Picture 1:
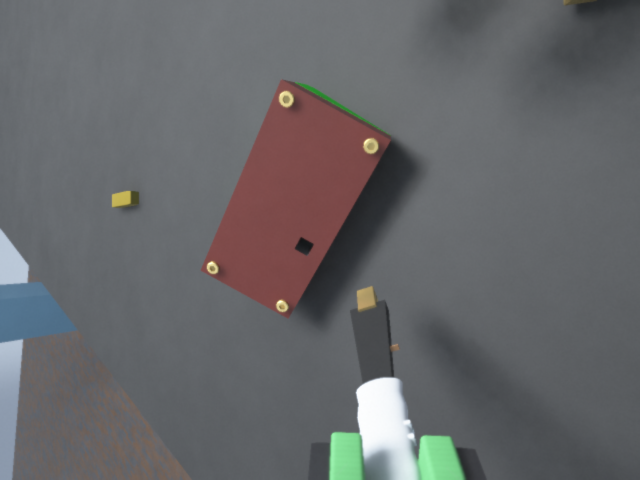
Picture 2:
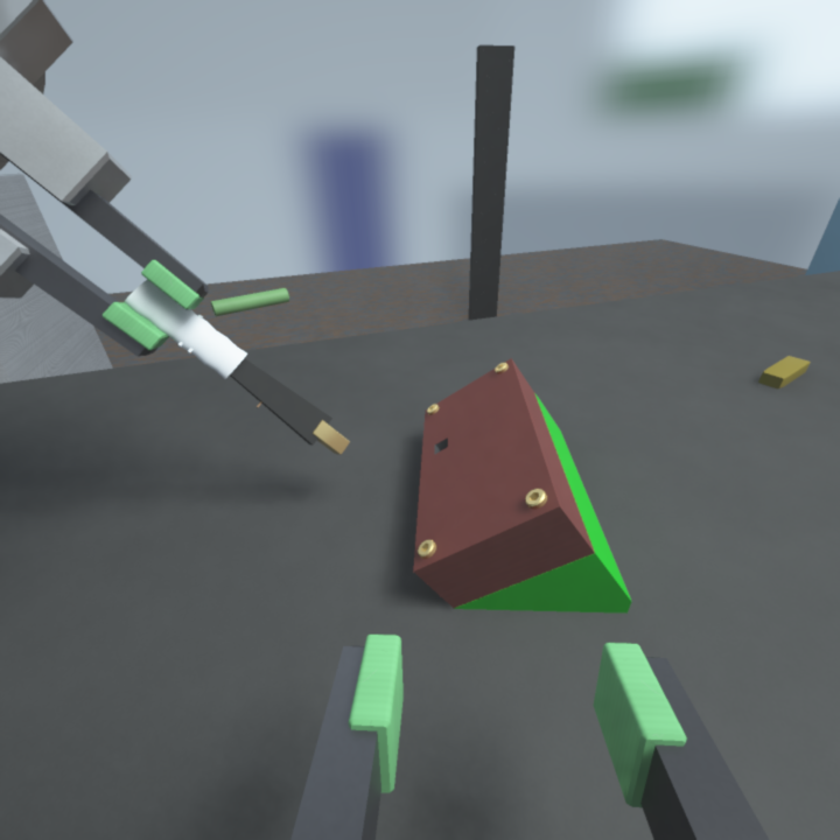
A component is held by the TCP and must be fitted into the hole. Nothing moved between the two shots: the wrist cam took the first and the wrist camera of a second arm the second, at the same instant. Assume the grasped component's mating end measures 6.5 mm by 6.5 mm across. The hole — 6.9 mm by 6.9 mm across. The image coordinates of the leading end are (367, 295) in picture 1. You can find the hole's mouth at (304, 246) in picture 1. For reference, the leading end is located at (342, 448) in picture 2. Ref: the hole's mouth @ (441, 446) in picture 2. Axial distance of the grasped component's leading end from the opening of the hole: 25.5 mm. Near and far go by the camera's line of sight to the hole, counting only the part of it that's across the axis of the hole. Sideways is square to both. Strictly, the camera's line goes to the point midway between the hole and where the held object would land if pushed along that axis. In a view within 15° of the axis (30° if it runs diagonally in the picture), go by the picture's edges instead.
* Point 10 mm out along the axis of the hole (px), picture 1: (299, 254)
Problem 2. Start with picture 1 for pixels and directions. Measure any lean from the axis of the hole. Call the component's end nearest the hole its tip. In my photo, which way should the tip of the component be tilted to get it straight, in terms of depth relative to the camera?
Toward the camera
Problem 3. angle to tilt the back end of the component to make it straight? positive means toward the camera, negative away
-2.3°
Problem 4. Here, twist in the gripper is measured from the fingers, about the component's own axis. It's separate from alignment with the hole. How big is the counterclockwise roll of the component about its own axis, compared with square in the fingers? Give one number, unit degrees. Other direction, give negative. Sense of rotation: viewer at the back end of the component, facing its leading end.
20.2
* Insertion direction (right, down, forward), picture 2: [0.59, 0.69, 0.41]
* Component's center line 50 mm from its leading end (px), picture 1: (379, 388)
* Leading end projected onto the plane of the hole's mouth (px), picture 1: (370, 268)
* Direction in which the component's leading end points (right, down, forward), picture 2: [0.68, 0.61, 0.42]
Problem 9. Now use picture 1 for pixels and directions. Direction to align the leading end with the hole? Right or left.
Left
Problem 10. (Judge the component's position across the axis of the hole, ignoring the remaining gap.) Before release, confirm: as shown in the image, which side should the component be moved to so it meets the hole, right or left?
Left
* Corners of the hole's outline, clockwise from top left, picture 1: (300, 236), (314, 244), (307, 256), (294, 248)
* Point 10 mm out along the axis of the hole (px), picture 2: (427, 429)
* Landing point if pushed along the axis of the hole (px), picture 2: (382, 487)
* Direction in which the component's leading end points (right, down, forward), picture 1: [0.06, -0.34, 0.94]
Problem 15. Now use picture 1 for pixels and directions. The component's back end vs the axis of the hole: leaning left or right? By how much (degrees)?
Right, 6.5°
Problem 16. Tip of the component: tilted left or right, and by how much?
Left by 6.5°
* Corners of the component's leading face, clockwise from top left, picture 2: (343, 441), (350, 441), (341, 455), (335, 454)
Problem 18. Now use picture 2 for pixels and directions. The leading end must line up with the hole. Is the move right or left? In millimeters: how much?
Right, 30.0 mm
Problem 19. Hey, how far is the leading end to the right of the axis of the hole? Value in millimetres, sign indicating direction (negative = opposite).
-30.0
